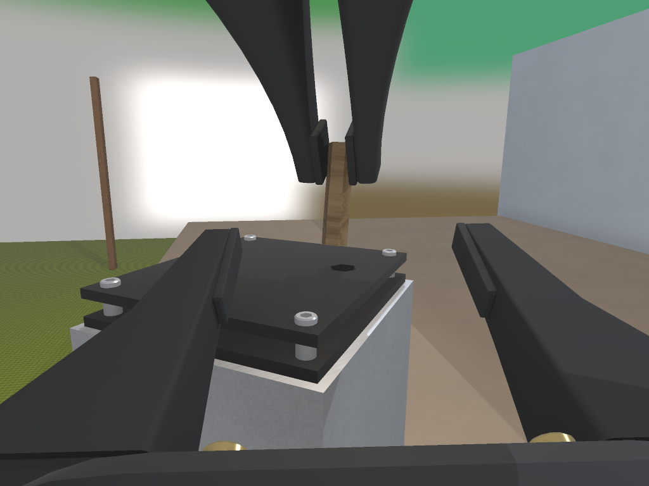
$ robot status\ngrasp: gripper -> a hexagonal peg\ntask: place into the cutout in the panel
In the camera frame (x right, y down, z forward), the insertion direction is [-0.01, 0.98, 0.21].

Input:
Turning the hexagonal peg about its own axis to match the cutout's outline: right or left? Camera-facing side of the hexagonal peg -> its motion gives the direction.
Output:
Left

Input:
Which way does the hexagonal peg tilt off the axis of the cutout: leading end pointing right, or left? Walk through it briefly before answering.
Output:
Leading end at (334, 244)
30 mm back along its center line: (340, 154)
If it were straight, that would be at (335, 153)
The difference has a component of 5.3 px right
At about 3.09 px/mm, that's 5.3 / 3.09 = 1.7 mm
Its back end leans asin(1.7 / 30) = 3° that way, so its leading end points left
Final answer: Left

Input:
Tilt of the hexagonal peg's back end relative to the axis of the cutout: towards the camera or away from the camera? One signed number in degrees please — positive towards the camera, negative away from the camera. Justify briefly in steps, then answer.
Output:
If it were straight, the hexagonal peg would be seen about 77° from end-on
It's seen about 84° from end-on
Its back end leans 84 - 77 = 7° away from the camera, so its leading end points towards the camera
Final answer: -7
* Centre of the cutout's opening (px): (343, 267)
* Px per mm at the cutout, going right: 3.0
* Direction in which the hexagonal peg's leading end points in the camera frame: [-0.07, 0.99, 0.10]
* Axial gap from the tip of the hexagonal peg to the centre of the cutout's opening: 7.7 mm
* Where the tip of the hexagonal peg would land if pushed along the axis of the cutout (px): (333, 266)
